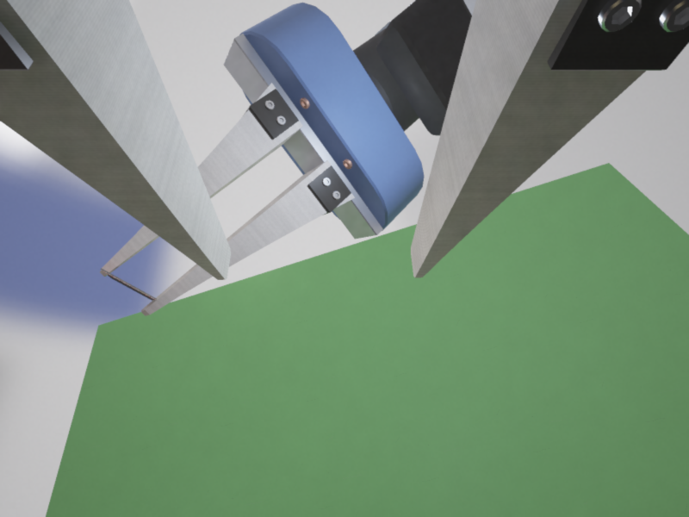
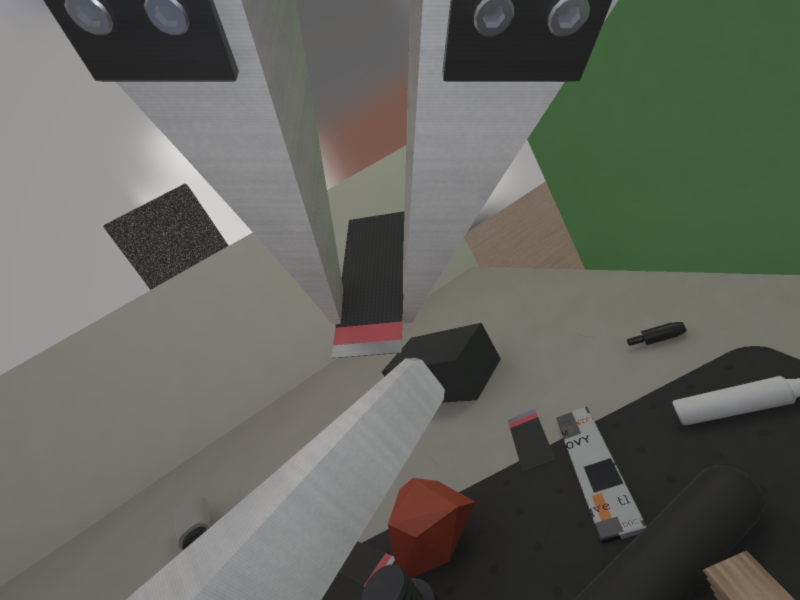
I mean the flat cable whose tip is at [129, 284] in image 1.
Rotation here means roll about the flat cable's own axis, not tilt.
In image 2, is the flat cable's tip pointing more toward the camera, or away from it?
Toward
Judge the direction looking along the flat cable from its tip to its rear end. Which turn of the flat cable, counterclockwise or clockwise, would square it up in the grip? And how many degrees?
Clockwise, 15.4 deg
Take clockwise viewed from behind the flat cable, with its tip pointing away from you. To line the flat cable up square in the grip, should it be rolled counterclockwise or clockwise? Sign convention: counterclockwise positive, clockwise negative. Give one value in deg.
+15.4
